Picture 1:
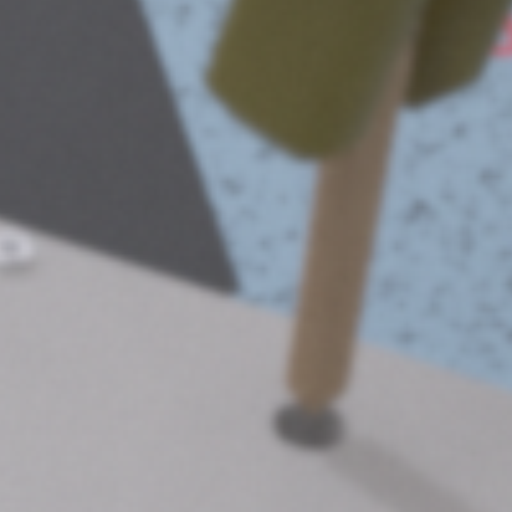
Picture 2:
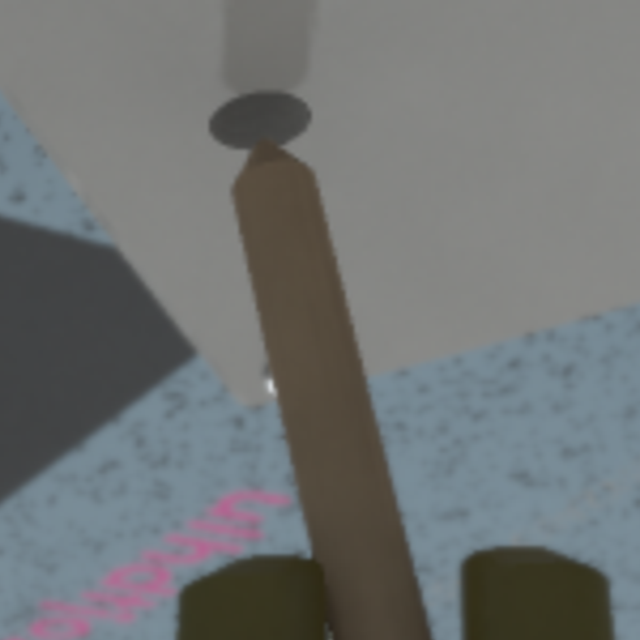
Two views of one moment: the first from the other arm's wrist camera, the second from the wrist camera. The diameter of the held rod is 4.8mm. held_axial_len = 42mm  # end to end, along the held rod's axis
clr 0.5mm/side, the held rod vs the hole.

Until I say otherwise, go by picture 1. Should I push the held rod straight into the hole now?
Not yet. Swing the held rod's back end 3 degrees further from the camera, pivoting on its tip. Then guide it straight in.
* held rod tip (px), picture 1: [311, 409]
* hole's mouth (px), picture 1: [310, 425]
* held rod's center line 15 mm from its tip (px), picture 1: [338, 252]
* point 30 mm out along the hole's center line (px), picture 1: [376, 74]
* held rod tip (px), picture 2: [264, 144]
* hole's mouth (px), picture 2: [260, 121]
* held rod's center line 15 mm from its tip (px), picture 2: [317, 372]
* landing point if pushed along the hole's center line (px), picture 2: [260, 122]
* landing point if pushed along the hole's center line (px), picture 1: [309, 424]

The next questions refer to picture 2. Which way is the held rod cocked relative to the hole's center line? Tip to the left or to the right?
left

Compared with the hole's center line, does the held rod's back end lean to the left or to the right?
right
